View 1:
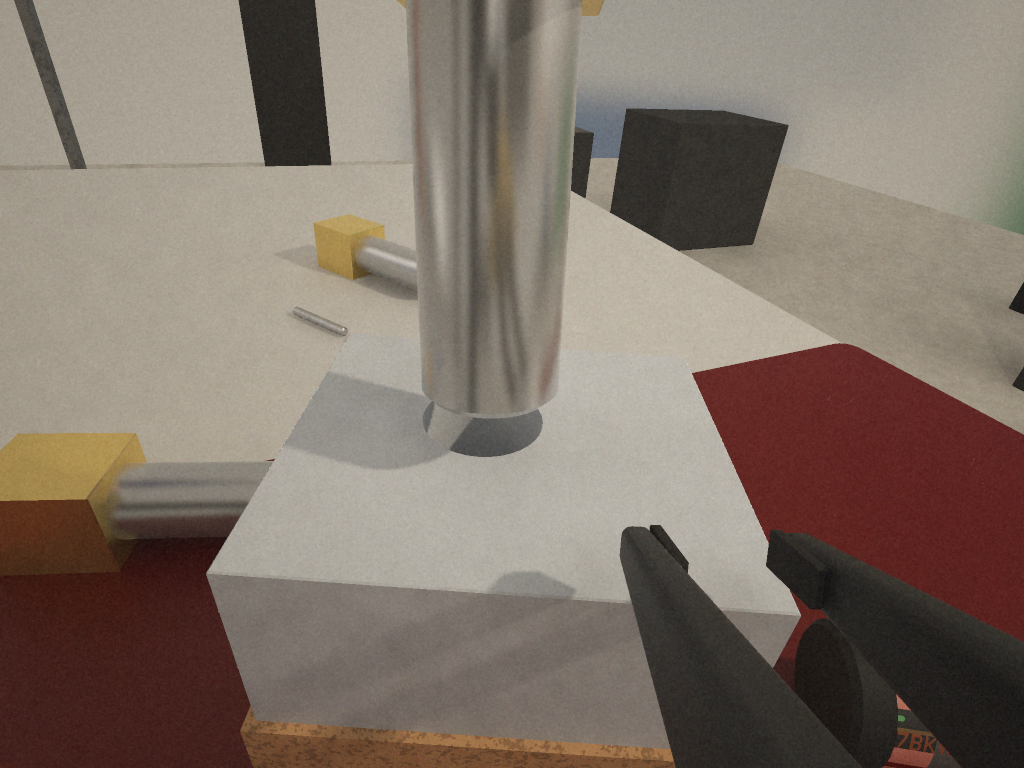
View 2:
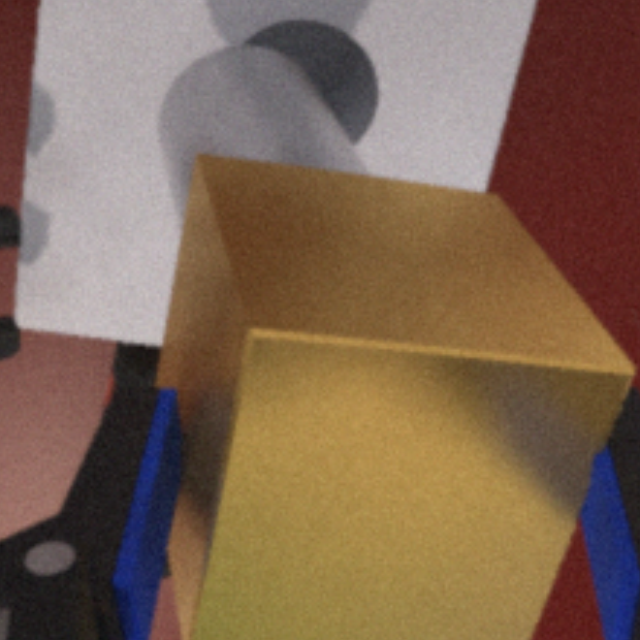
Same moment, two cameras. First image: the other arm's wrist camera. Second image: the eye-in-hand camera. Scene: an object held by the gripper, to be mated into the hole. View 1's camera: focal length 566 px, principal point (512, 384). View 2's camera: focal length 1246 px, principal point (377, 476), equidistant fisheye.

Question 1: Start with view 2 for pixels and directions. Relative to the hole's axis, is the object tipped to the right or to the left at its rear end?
Right
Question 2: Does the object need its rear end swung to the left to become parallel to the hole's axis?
Yes
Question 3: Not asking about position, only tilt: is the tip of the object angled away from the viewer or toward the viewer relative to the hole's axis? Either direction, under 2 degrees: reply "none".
none
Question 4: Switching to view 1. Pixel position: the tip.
(490, 392)
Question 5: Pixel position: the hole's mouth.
(483, 418)
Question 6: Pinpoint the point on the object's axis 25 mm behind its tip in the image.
(491, 282)
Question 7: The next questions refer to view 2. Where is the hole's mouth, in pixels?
(300, 94)
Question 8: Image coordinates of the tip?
(239, 121)
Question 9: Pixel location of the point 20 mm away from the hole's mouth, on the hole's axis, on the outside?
(301, 130)
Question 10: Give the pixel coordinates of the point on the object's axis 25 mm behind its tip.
(259, 170)
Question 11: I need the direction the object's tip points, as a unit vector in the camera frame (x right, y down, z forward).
[-0.23, -0.57, 0.79]
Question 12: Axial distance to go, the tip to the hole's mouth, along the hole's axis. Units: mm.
15.4 mm
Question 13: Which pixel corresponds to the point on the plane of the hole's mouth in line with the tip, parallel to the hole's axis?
(242, 94)
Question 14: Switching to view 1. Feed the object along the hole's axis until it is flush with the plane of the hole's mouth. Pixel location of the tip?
(487, 445)
